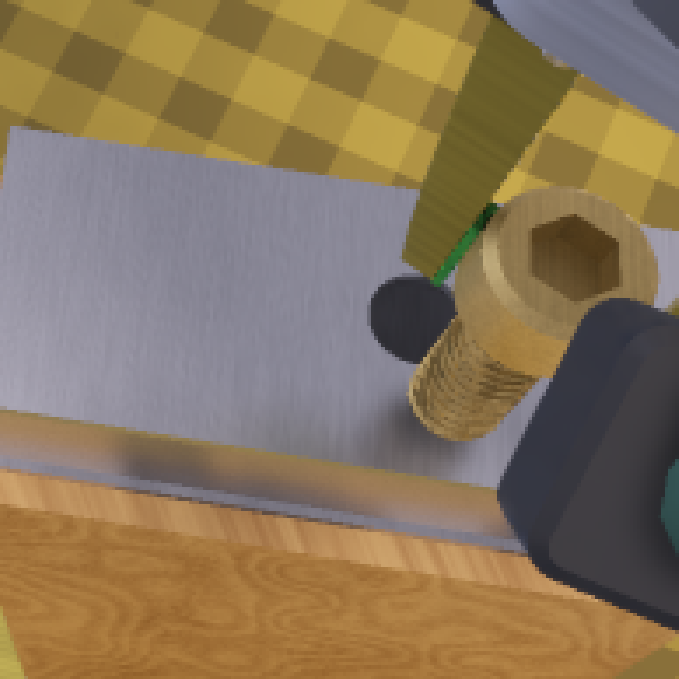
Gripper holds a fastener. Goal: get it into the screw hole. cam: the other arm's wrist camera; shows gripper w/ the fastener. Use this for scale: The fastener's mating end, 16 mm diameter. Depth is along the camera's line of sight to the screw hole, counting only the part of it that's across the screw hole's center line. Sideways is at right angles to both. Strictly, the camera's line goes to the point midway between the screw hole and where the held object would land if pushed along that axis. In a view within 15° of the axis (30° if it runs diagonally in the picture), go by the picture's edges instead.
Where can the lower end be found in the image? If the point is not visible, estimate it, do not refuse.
(454, 398)
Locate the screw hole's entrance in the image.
(419, 319)
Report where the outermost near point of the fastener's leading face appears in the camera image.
(430, 429)
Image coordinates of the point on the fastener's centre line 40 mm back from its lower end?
(556, 280)
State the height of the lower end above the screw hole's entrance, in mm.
6 mm
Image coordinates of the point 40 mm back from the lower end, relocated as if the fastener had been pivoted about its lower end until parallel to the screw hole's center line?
(556, 280)
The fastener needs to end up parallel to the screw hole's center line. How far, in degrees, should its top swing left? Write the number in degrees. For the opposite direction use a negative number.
0
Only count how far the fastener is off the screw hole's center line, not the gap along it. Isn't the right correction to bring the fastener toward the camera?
No
